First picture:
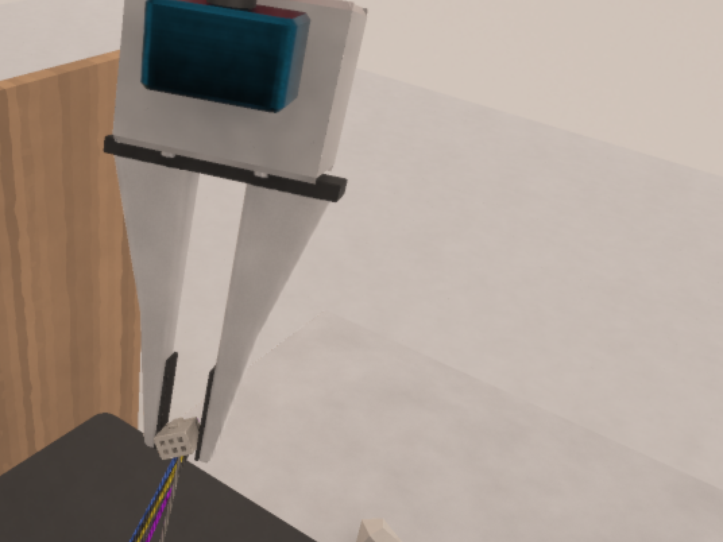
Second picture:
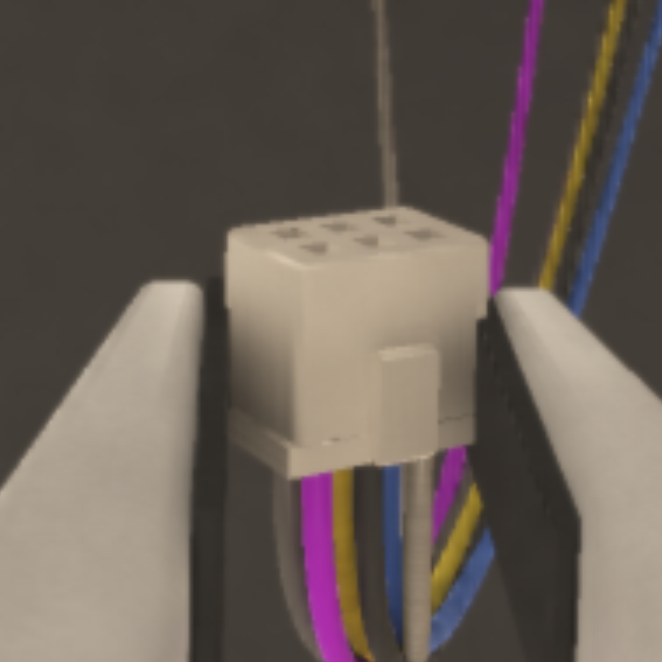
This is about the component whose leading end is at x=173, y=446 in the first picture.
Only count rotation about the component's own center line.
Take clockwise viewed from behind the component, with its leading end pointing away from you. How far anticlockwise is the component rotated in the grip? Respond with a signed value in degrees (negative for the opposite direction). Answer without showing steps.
-29

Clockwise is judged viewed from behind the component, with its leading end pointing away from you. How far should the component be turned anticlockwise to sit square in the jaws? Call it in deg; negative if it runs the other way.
+29

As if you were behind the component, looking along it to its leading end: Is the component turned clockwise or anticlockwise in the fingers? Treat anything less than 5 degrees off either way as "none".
Clockwise
